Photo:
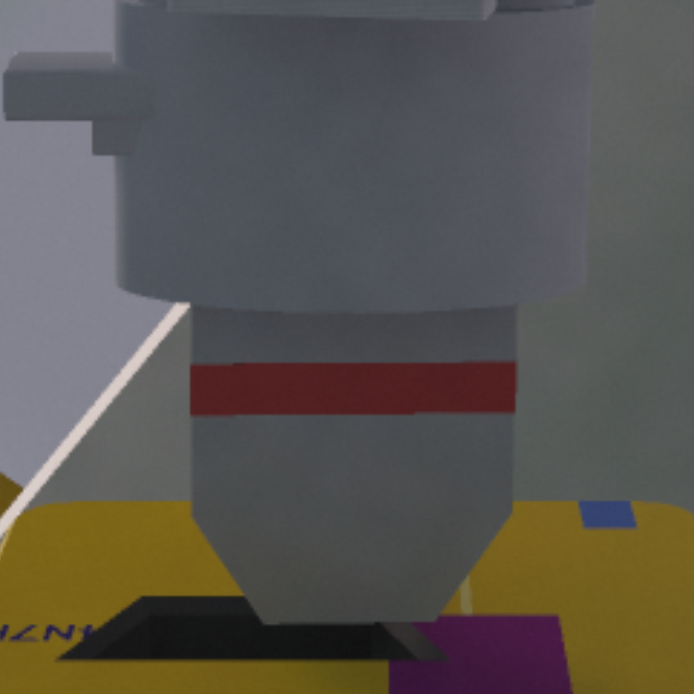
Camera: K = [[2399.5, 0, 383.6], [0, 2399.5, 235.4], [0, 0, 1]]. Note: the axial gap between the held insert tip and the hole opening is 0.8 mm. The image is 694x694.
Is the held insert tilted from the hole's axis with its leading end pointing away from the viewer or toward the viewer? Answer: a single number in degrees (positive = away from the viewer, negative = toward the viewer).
-2

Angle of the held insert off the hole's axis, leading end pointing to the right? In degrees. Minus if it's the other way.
-1

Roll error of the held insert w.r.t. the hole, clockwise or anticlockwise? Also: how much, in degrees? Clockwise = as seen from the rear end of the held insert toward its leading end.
5 deg anticlockwise

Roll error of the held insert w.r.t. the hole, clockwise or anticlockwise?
Anticlockwise
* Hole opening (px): (257, 627)
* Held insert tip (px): (347, 612)
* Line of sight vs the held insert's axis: 69 deg
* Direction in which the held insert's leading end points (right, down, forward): [-0.01, 0.98, 0.20]
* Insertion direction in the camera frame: [0.00, 0.97, 0.25]
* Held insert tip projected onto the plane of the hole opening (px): (347, 626)
